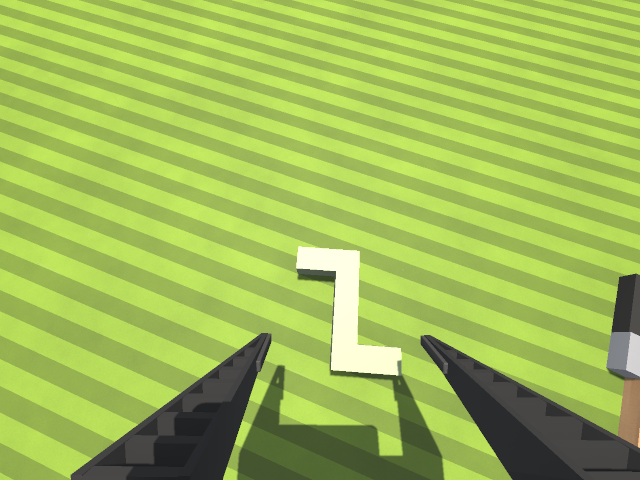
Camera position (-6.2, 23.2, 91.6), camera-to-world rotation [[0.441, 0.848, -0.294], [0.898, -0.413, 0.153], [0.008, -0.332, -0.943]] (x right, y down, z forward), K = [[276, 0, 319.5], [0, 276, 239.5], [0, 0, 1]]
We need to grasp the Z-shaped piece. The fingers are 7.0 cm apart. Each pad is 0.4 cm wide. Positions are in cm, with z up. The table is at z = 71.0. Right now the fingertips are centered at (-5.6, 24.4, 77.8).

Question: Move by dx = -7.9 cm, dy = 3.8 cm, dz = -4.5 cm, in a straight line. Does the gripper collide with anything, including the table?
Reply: No

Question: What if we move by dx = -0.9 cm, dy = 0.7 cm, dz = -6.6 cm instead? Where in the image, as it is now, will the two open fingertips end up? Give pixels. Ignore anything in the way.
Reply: (289, 320) and (388, 321)

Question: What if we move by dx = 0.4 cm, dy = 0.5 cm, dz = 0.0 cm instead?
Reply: (284, 339) and (433, 341)
